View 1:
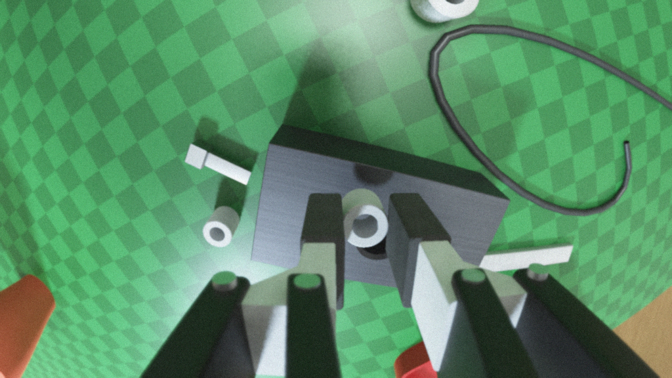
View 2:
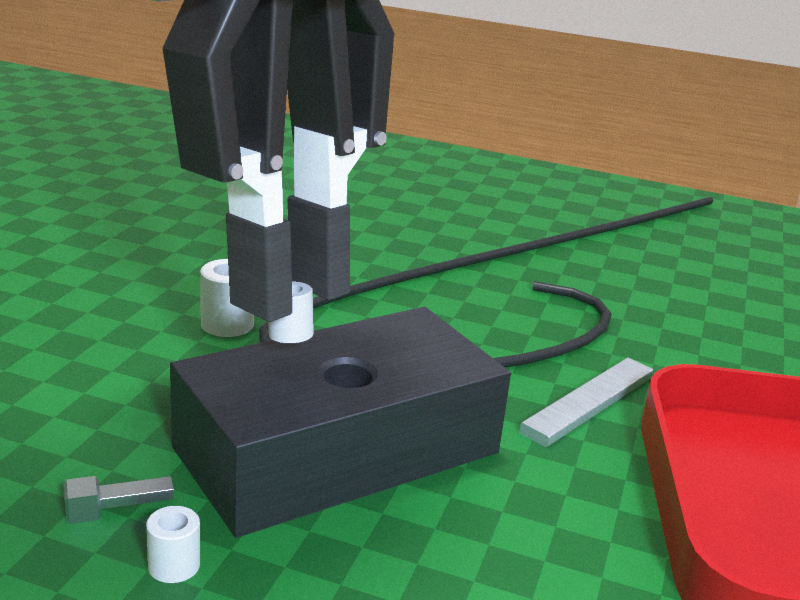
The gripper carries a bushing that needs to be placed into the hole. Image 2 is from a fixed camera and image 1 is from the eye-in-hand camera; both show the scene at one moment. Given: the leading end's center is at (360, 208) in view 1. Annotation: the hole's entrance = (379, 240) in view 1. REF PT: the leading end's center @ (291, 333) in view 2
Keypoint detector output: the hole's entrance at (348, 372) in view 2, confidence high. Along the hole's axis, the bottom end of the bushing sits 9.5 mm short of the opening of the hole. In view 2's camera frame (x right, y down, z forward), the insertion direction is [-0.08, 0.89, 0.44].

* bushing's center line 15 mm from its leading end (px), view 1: (364, 224)

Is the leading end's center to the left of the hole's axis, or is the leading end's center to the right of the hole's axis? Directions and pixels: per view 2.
left
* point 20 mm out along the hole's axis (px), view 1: (385, 268)
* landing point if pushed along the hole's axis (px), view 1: (358, 197)
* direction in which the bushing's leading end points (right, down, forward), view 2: [-0.01, 0.93, 0.37]

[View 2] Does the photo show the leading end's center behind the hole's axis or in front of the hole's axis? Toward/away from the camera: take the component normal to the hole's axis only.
behind
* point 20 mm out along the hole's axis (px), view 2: (351, 321)
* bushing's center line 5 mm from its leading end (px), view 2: (290, 320)
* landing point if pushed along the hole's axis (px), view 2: (290, 357)

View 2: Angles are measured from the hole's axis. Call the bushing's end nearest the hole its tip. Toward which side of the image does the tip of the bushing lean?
Right

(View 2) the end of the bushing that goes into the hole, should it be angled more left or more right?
left

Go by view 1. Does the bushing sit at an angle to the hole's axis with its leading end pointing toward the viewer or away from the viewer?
away

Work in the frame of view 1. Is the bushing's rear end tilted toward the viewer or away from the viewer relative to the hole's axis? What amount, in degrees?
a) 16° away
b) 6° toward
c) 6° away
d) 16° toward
b
